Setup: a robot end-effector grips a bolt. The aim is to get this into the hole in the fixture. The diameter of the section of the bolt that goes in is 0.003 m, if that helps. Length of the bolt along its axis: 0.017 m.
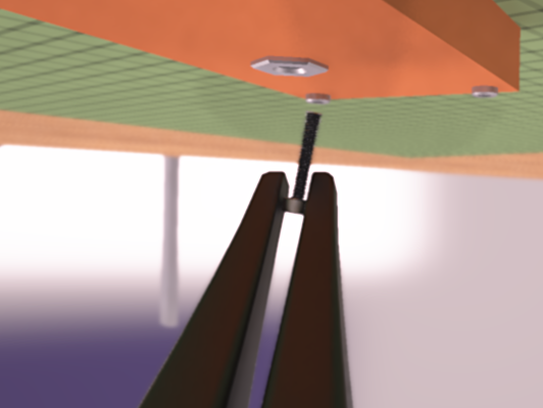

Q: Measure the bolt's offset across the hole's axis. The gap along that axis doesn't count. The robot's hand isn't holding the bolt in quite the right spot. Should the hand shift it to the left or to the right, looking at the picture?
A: It should shift it to the left.

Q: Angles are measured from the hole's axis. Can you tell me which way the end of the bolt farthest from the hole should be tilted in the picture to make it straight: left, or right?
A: Right

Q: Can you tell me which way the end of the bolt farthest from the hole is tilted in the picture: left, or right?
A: Left

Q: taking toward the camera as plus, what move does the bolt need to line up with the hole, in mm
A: -1.5 mm
